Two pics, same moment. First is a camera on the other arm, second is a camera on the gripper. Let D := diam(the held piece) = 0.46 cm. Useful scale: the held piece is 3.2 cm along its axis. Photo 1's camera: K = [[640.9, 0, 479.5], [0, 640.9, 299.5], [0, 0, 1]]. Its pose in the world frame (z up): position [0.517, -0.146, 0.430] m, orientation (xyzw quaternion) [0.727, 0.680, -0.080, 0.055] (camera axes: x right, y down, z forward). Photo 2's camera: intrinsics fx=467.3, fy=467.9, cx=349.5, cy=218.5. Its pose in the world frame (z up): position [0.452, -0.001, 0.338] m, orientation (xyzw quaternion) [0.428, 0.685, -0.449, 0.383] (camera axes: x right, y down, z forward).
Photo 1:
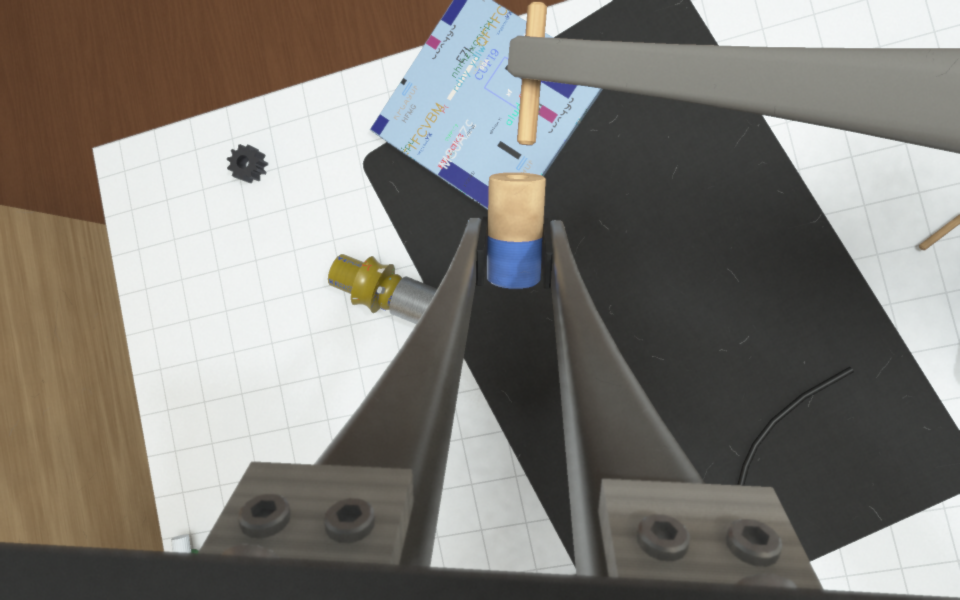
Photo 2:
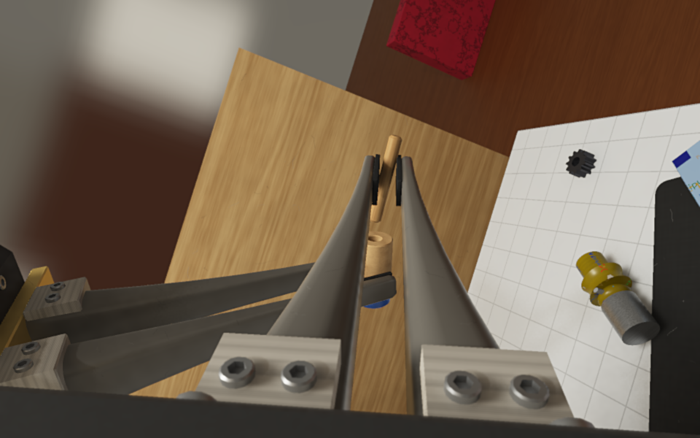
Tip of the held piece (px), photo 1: (526, 144)
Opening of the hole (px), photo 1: (517, 176)
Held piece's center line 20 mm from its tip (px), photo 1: (533, 58)
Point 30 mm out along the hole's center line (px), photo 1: (521, 46)
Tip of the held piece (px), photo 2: (374, 221)
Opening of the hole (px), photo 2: (374, 238)
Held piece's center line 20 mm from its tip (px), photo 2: (387, 169)
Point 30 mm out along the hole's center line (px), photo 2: (377, 161)
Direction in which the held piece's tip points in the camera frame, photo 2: [-0.22, 0.91, 0.35]
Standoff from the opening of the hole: 8 mm
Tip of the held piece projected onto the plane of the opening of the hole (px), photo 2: (373, 240)
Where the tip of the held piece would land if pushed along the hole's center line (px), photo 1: (524, 177)
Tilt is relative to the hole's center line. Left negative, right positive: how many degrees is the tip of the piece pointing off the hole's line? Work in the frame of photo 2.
-12°
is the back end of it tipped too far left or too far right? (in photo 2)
right
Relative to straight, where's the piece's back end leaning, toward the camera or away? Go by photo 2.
It's leaning away from the camera.
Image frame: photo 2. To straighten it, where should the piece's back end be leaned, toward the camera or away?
It should be leaned toward the camera.
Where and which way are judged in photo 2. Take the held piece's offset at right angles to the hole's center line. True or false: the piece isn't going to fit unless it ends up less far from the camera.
False
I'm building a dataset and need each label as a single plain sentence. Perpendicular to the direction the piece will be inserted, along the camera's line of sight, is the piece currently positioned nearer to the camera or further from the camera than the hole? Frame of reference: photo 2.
It is positioned nearer to the camera.
